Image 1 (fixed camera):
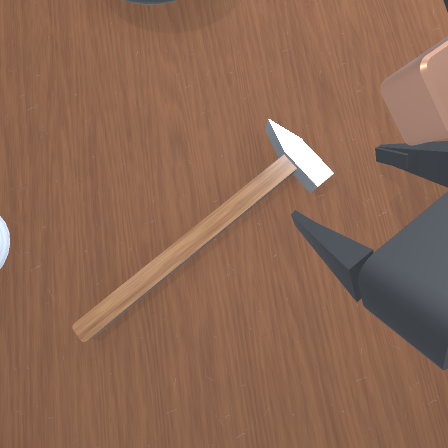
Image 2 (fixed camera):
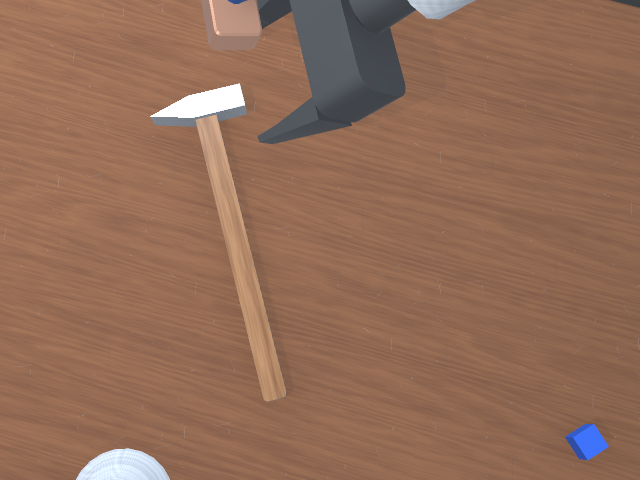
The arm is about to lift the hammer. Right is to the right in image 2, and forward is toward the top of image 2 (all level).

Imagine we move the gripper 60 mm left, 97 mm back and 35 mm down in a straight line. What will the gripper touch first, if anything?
The hammer
